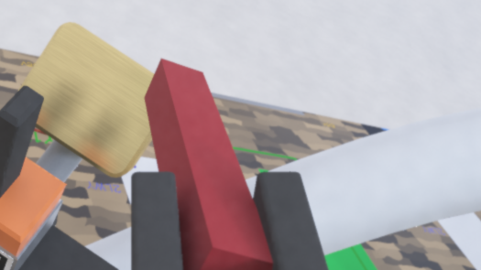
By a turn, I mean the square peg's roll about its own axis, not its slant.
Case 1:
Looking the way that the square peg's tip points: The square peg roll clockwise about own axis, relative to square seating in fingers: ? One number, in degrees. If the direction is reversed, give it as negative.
21
